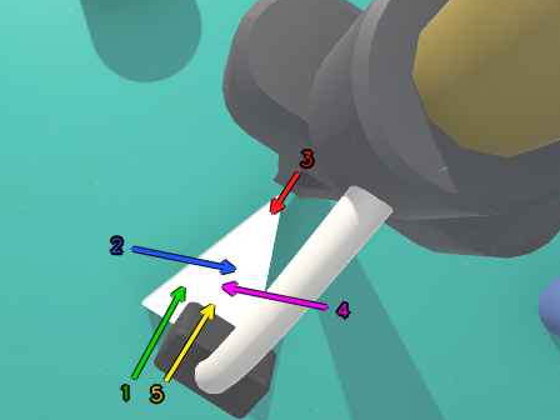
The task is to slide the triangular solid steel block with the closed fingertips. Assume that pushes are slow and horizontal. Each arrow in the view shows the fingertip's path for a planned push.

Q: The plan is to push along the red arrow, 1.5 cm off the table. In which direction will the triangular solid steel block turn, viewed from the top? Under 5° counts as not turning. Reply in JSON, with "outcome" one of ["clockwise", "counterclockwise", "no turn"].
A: {"outcome": "no turn"}
